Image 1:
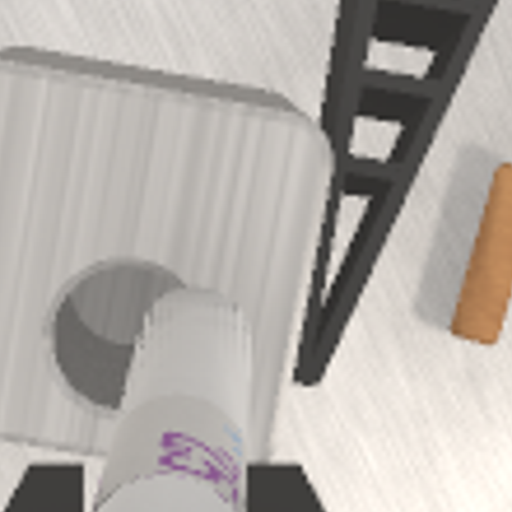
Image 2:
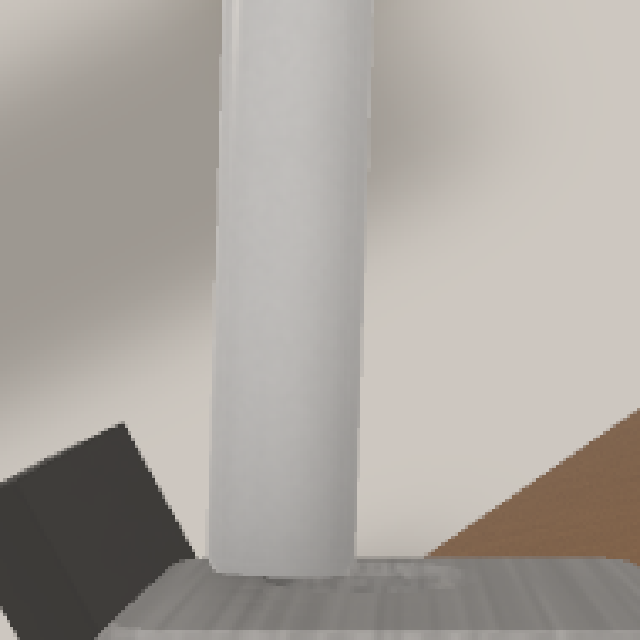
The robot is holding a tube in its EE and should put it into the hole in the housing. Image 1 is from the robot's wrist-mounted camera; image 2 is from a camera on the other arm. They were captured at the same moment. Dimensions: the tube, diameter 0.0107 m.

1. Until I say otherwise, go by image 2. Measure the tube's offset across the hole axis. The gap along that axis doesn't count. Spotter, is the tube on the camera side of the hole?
Yes
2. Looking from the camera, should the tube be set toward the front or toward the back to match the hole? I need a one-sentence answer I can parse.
It should be set toward the back.
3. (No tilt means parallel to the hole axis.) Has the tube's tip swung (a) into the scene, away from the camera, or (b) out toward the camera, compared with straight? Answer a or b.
b
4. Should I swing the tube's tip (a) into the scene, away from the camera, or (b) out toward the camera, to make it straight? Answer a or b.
a
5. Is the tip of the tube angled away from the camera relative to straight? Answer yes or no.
no
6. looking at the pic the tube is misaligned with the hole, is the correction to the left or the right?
to the right
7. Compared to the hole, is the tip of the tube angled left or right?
Left.
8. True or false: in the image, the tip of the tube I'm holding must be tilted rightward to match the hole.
True
